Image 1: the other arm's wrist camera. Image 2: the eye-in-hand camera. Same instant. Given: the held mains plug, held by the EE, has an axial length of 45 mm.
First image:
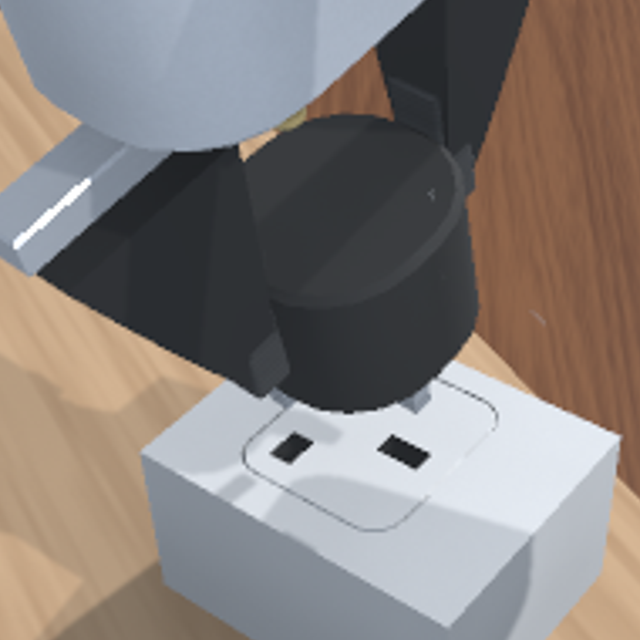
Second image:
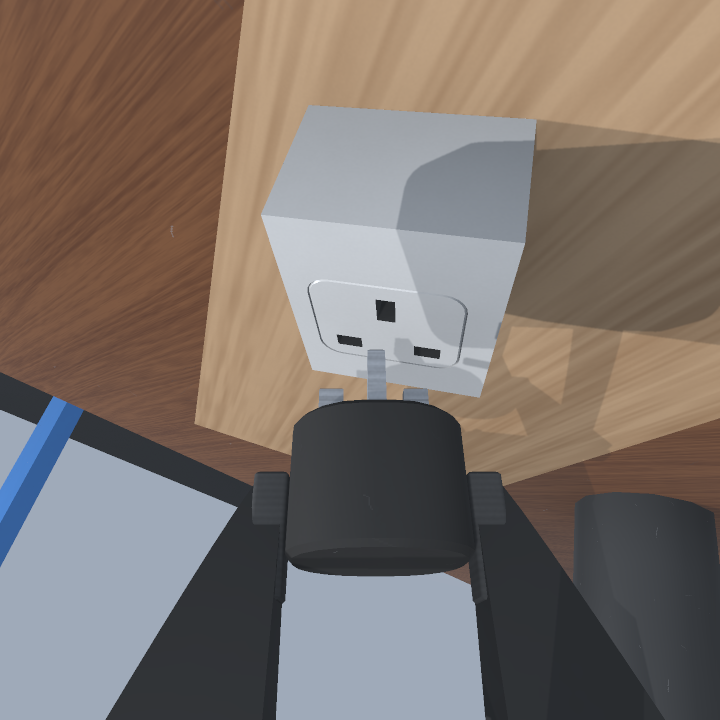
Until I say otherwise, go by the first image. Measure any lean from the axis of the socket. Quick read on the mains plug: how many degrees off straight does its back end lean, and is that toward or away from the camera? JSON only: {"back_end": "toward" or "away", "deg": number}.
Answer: {"back_end": "toward", "deg": 11}
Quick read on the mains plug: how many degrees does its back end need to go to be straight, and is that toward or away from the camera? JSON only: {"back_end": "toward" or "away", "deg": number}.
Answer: {"back_end": "away", "deg": 11}
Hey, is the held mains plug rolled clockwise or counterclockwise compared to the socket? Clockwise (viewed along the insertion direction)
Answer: Clockwise
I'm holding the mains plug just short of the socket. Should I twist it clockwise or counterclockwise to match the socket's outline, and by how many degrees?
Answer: Counterclockwise, 5 degrees.
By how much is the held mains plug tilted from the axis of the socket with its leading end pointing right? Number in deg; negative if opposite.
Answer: +7
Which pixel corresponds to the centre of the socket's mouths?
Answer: (370, 435)
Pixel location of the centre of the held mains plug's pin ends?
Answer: (373, 377)
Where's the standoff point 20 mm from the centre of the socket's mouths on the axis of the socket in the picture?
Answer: (368, 351)
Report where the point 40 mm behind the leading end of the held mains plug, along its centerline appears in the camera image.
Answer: (336, 221)
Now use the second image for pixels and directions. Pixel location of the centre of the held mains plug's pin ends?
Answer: (374, 373)
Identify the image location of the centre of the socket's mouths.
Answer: (386, 327)
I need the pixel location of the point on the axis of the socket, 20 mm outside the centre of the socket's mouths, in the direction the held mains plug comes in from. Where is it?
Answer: (370, 395)
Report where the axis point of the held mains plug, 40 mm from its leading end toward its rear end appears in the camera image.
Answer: (378, 540)
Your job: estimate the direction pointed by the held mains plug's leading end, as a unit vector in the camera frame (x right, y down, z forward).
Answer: [0.00, -0.86, 0.51]
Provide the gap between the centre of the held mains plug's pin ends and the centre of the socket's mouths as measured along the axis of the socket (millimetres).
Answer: 14 mm
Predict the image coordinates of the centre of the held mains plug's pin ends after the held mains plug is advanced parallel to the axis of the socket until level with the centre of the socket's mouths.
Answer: (385, 325)
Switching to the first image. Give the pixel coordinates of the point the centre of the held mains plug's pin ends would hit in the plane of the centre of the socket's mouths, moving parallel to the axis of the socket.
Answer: (374, 436)
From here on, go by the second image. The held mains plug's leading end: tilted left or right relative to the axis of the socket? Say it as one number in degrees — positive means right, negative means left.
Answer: -13
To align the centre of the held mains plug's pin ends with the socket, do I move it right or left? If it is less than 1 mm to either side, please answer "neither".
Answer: neither
